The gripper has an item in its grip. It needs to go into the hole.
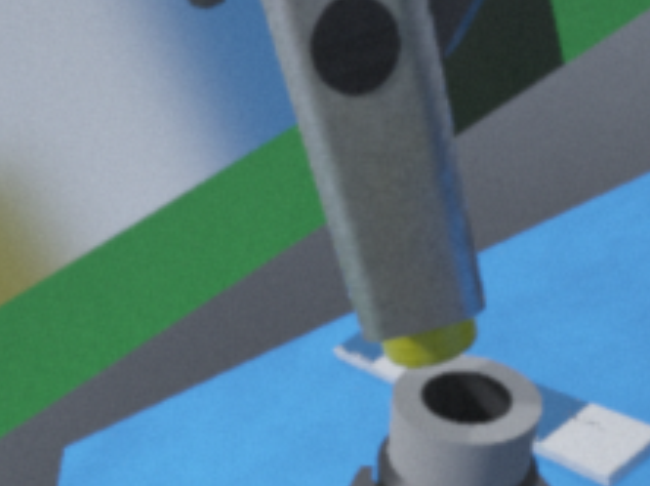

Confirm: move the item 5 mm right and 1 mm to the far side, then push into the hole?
Not yet. Tilt the item's rear end 18° right and 4° to the near side, pivoting on its leading end. Then make that move, and guide it straight in.

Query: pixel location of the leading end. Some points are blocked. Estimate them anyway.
[431, 344]

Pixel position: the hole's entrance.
[466, 396]

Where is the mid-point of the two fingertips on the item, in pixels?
[318, 27]

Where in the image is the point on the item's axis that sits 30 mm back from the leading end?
[365, 73]

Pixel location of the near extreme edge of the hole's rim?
[463, 424]

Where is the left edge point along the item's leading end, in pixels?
[388, 352]

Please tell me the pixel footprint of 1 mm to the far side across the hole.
4.7

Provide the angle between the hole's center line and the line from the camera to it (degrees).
54°

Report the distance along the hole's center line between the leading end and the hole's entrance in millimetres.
8 mm

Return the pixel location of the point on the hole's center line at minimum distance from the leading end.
[473, 344]

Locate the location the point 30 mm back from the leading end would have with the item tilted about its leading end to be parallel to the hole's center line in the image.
[459, 68]
